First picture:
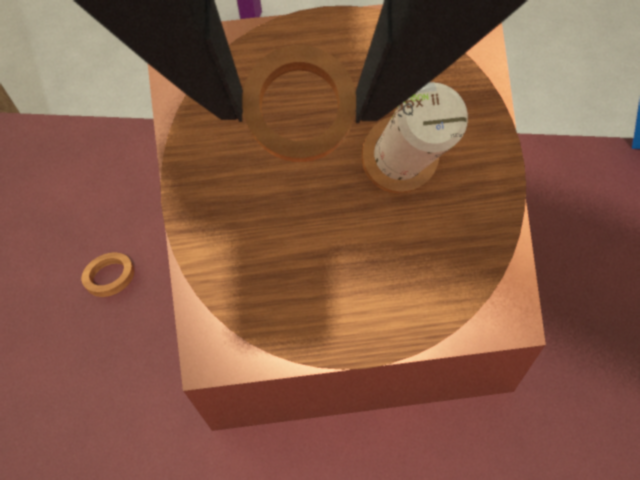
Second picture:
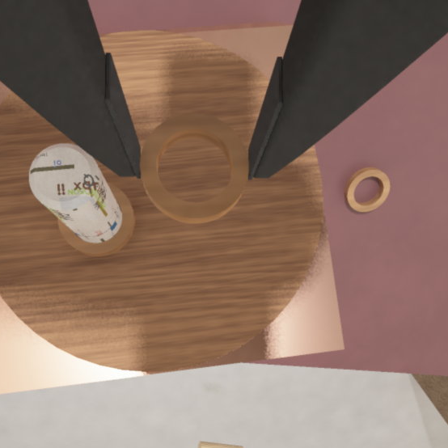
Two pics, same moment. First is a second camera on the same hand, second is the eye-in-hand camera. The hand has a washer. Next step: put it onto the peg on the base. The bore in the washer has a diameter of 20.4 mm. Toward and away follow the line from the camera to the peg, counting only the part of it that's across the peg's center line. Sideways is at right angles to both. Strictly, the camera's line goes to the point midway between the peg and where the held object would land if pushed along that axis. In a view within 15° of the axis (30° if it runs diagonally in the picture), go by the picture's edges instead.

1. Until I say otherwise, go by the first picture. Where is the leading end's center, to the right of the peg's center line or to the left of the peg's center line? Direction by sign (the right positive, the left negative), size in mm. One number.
-34.6
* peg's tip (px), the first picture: (434, 115)
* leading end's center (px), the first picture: (299, 108)
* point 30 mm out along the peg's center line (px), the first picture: (473, 71)
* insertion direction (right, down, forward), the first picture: [-0.02, 0.04, 1.00]
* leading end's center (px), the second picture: (194, 173)
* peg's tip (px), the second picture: (62, 174)
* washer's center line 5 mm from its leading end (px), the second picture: (194, 166)
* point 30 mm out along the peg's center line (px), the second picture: (23, 123)
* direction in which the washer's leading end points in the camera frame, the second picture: [-0.07, 0.10, 0.99]
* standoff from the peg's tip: 4.0 mm
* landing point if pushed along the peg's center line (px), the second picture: (194, 178)
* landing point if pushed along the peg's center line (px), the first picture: (300, 113)
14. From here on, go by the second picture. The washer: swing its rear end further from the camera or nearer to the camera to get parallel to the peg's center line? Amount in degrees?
0°
